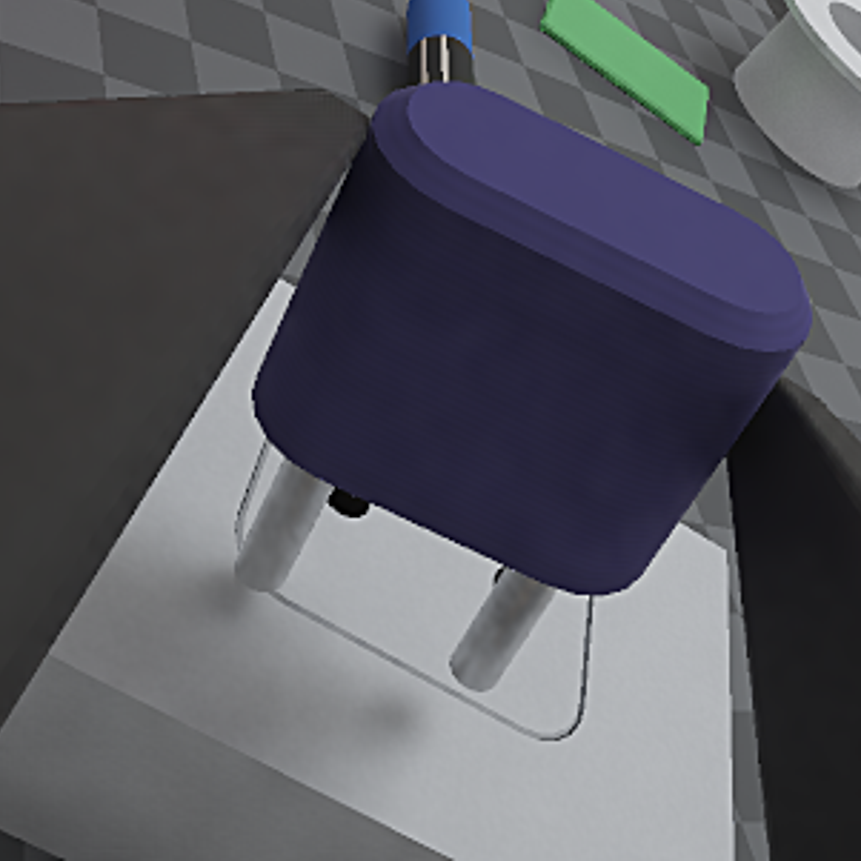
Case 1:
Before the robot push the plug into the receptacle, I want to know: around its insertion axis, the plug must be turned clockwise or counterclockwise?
Counterclockwise
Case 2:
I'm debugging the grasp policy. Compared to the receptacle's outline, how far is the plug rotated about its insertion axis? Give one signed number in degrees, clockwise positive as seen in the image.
6°
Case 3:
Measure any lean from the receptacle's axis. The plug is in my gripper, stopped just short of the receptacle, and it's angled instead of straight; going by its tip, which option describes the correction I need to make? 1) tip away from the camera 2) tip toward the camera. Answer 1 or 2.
2
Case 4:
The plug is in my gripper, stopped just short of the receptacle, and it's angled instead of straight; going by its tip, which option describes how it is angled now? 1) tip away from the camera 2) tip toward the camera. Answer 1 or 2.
1
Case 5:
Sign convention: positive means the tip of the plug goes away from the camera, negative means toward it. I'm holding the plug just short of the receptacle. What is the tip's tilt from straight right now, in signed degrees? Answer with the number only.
5
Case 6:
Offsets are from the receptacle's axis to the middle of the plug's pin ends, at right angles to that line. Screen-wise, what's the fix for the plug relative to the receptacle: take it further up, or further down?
Take it further up on the screen.
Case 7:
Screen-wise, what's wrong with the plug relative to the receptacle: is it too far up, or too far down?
It's too far down on the screen.
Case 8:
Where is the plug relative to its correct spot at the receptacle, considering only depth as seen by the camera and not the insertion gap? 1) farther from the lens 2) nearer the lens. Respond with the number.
2
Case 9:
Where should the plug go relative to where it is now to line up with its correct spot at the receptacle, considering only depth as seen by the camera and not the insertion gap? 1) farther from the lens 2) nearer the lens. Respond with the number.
1
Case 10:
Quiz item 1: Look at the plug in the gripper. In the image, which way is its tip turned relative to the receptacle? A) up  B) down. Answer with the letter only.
B
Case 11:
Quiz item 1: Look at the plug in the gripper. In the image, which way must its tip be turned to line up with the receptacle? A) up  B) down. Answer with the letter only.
A
